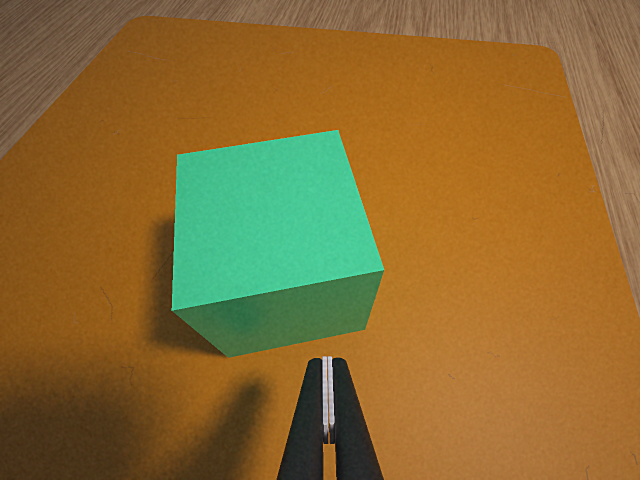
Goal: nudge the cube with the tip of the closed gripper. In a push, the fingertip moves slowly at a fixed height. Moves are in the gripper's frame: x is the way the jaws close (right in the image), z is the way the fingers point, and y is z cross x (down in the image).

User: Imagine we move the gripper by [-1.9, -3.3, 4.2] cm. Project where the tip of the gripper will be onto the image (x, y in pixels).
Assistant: [270, 212]

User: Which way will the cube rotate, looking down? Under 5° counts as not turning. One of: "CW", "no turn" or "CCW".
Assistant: no turn
